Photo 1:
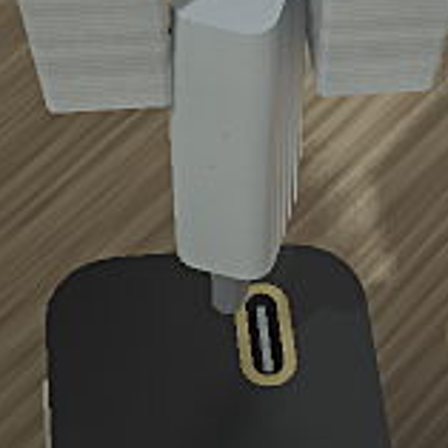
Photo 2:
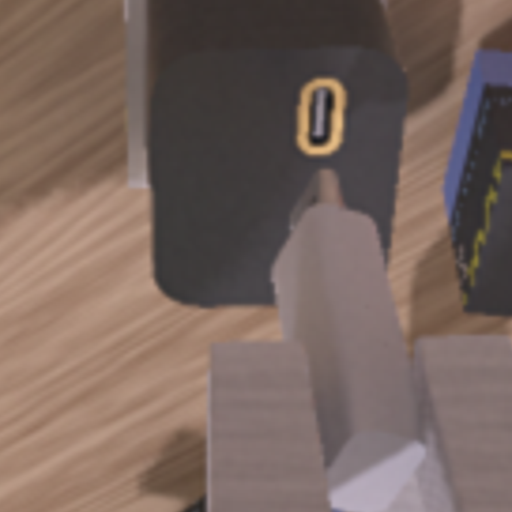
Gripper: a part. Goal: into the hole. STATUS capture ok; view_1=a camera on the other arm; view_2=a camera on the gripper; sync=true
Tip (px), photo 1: (238, 273)
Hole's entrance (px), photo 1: (264, 334)
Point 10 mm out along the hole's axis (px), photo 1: (266, 268)
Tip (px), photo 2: (312, 196)
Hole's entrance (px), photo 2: (321, 117)
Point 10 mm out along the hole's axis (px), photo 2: (334, 177)
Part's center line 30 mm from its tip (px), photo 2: (361, 439)
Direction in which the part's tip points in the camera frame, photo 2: [-0.02, -0.51, 0.86]
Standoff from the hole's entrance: 11.4 mm
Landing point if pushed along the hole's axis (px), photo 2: (298, 126)
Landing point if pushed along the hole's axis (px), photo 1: (238, 348)
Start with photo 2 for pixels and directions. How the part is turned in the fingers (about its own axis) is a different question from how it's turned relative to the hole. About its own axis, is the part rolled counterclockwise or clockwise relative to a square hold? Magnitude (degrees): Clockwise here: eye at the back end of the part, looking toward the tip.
Clockwise, 21.8°
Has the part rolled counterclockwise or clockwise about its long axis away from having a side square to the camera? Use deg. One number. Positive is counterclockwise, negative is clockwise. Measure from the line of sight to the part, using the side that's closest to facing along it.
-33.6
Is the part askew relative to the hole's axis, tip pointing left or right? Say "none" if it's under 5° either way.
none
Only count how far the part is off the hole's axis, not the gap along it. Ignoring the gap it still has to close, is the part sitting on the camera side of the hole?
No
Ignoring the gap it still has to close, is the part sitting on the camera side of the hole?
No
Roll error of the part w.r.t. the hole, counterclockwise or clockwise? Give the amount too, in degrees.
Clockwise, 21.8°
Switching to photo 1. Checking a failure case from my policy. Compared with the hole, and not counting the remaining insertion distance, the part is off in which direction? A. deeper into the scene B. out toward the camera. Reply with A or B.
B
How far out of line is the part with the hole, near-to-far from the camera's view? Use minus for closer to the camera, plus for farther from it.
-1.5 mm
